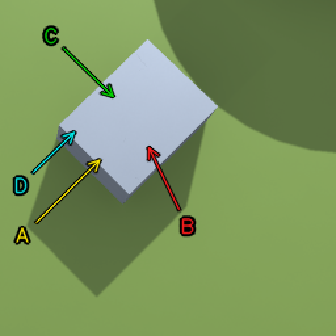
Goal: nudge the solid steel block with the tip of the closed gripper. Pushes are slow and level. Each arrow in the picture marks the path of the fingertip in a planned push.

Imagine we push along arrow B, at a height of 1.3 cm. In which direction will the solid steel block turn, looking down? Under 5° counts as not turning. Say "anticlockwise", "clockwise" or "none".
none
